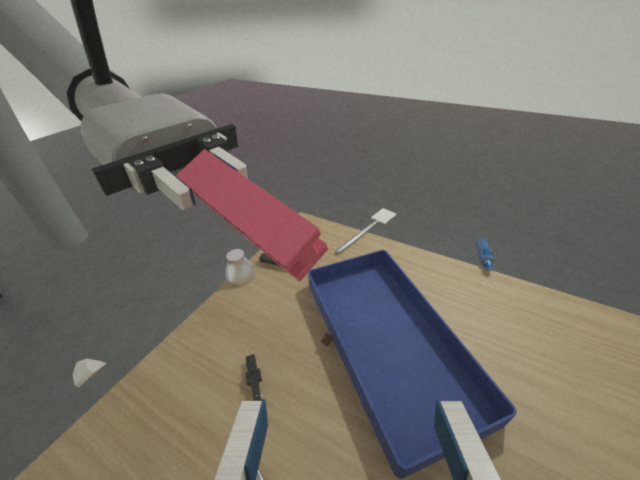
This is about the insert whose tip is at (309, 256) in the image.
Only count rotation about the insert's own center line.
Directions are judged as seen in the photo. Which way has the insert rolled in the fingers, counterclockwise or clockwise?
counterclockwise
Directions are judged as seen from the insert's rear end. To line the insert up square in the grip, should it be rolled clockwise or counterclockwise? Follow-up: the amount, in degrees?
counterclockwise, 25 degrees
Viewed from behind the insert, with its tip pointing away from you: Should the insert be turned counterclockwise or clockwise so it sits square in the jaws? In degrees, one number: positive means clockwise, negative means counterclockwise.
-25
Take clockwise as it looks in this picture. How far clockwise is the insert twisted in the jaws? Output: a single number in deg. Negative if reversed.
-25
